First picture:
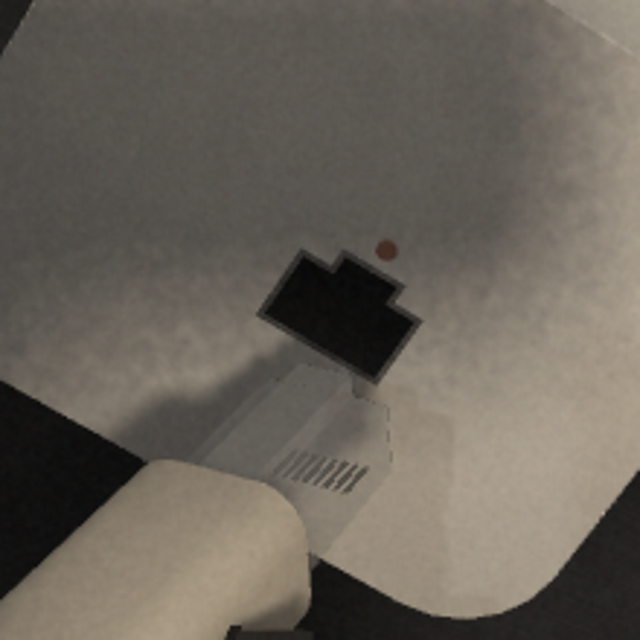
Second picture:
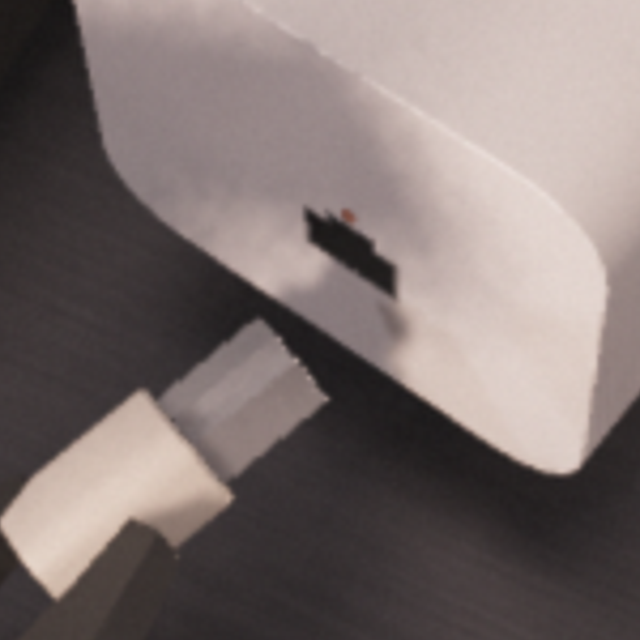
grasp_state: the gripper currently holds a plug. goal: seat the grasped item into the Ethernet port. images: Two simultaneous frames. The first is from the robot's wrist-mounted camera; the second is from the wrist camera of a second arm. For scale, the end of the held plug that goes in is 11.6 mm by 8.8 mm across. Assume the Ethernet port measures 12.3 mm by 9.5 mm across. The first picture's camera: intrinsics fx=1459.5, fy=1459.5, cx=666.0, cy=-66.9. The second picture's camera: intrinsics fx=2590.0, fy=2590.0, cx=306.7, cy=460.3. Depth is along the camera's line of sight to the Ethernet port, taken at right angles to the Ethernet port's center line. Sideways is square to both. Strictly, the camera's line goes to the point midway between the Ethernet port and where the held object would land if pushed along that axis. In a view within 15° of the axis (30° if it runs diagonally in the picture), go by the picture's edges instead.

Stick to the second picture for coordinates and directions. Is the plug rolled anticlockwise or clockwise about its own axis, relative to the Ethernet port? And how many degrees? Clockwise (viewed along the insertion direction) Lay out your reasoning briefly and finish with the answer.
Across its tip, its midline runs from (272, 331) to (312, 383)
Matched to the Ethernet port, that would run from (285, 345) to (300, 370)
So it's rolled about 34° anticlockwise
Answer: 34° anticlockwise

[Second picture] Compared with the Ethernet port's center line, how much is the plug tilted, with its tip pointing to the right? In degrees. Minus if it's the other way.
10

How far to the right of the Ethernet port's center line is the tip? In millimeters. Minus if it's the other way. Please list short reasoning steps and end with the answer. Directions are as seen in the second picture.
Tip at (292, 357), Ethernet port at (351, 253)
Gap along the axis ≈ 14.5 mm
Pushed straight in, it lands at (371, 267)
Its miss has a component of 24.4 px to the right
Scale that way ≈ 8.79 px/mm
Offset = 24.4 / 8.79 = 2.8 mm
Answer: 2.8

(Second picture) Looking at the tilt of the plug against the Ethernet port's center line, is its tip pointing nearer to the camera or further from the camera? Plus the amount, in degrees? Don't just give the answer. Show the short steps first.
If it were straight, the plug would be seen about 70° from end-on
It's seen about 87° from end-on
Its tail end leans 87 - 70 = 17° further from the camera, so its tip points nearer to the camera
Answer: 17° nearer
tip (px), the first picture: (331, 422)
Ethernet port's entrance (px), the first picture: (339, 317)
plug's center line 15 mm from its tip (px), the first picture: (227, 536)
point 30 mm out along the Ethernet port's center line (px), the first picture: (254, 522)
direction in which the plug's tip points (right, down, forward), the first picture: [0.33, -0.28, 0.90]
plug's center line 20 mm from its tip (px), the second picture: (154, 471)
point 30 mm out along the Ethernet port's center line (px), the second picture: (185, 443)
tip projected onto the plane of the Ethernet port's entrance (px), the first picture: (364, 334)
